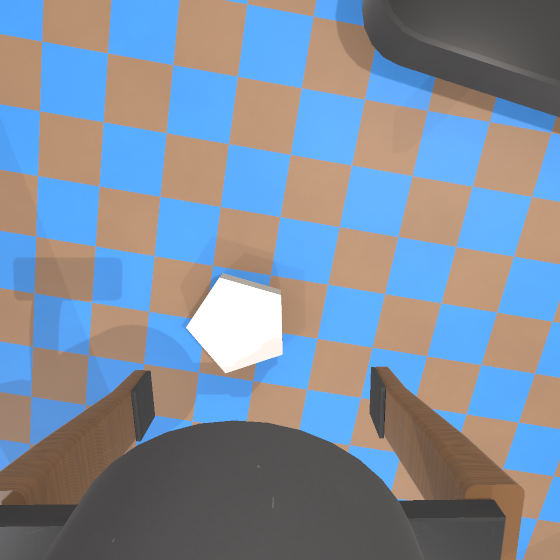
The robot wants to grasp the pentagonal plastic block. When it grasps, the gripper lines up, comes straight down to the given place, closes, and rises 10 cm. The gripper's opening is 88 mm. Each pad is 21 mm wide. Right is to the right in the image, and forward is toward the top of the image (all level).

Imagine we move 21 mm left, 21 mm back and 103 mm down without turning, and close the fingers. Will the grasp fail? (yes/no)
no

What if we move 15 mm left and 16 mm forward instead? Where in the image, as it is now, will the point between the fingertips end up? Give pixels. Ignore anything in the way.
[222, 354]

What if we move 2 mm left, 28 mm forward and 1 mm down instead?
[254, 323]
